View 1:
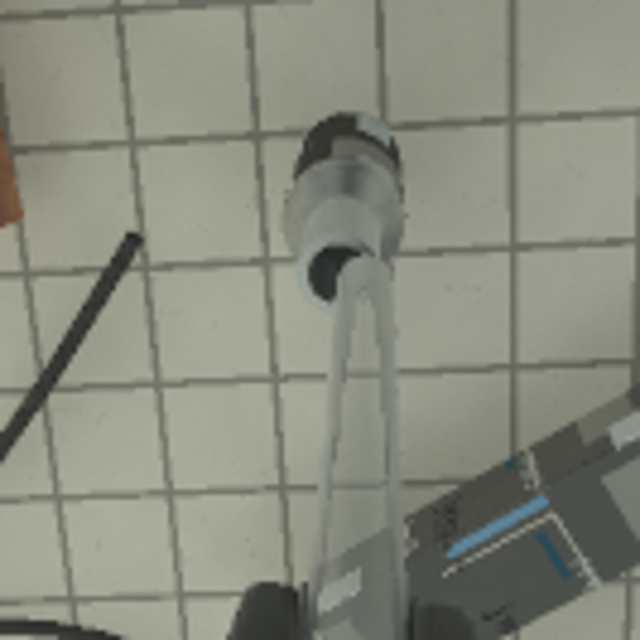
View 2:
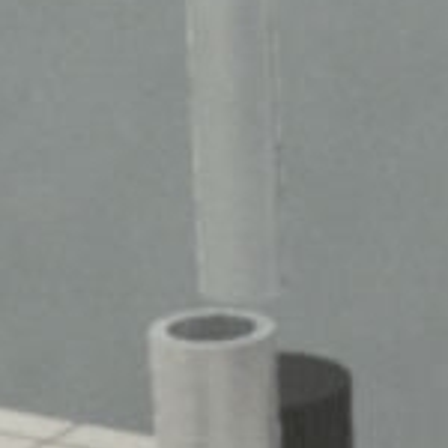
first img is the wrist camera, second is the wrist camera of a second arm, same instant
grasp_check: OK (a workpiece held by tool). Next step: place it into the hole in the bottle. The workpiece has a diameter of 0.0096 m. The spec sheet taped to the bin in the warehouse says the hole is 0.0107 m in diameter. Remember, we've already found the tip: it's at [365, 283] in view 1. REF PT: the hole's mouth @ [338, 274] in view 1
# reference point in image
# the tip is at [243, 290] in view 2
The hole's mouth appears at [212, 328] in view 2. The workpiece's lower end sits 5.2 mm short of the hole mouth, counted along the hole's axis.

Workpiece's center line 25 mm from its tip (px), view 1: [364, 324]
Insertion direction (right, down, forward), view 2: [0.03, 0.93, 0.37]
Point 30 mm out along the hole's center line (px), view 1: [333, 322]

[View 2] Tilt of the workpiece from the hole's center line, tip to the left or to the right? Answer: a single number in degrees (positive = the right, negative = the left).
0
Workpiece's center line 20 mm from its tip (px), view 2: [236, 116]
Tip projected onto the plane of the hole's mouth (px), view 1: [365, 275]

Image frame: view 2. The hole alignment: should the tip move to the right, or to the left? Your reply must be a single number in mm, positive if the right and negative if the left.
-4

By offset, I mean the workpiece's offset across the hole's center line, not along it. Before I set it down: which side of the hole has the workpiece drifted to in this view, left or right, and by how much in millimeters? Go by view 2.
Right, 4 millimeters
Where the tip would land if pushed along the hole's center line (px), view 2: [244, 334]
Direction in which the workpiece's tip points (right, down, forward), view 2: [0.03, 0.93, 0.37]
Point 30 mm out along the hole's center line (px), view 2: [200, 69]

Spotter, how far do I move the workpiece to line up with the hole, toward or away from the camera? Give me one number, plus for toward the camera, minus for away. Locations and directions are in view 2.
-3 mm

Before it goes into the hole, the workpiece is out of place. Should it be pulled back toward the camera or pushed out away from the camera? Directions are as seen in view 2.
Pushed out
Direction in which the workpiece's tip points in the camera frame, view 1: [0.06, -0.40, 0.91]
